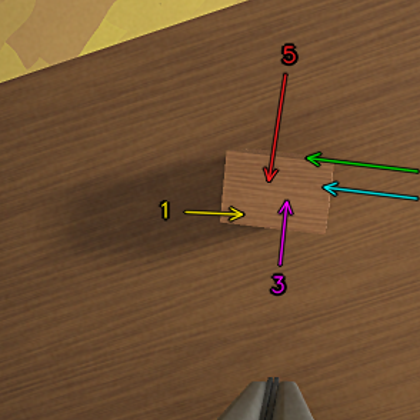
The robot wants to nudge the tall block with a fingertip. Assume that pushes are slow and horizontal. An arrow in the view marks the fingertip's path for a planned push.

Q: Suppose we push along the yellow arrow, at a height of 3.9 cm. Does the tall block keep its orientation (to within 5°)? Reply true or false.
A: false
